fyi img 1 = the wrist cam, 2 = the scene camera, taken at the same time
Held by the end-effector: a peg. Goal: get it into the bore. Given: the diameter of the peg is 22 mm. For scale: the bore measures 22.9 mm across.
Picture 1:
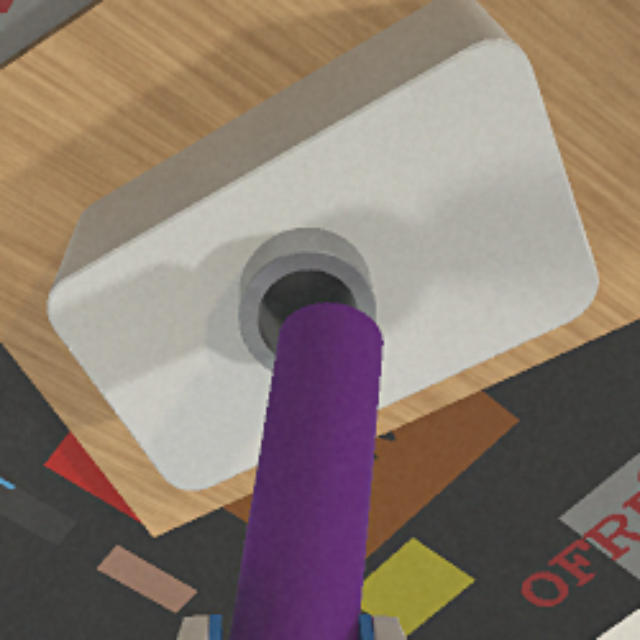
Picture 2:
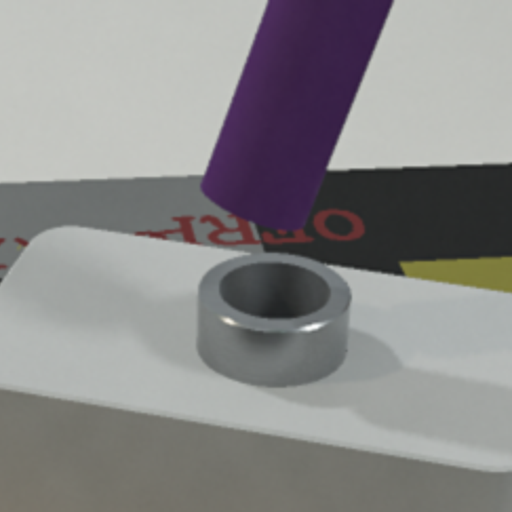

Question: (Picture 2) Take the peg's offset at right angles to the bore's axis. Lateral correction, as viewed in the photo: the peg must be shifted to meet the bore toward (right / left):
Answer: Right
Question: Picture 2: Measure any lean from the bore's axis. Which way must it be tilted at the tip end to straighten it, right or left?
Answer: right
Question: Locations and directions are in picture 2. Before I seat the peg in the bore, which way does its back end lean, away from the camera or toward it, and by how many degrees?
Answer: Away from the camera, by 9 degrees.
